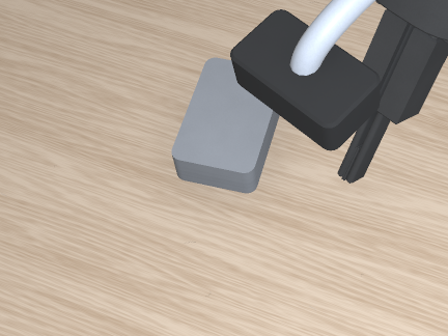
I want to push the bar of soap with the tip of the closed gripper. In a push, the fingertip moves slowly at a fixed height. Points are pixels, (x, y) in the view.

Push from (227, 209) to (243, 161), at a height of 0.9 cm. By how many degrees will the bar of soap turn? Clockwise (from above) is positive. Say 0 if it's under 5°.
-19
